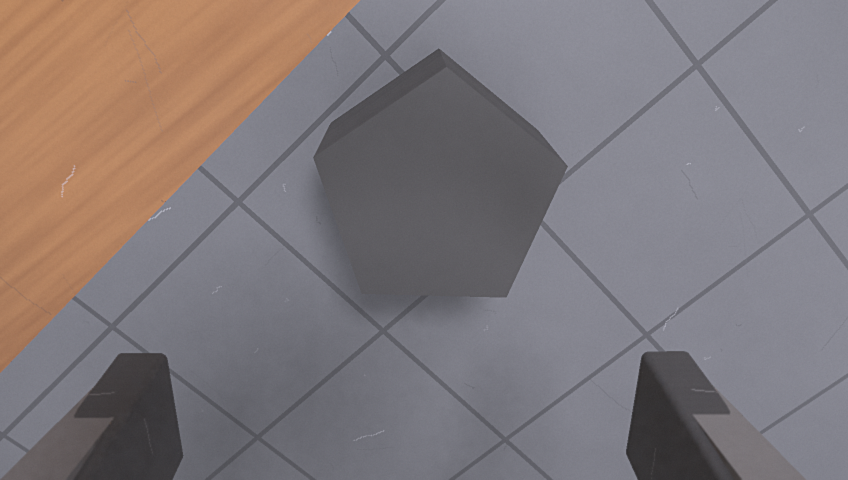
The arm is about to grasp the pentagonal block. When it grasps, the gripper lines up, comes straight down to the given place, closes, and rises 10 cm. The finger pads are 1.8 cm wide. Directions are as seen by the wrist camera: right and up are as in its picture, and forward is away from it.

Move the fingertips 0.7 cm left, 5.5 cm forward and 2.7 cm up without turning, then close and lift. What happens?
It's held firmly, and lifts cleanly.
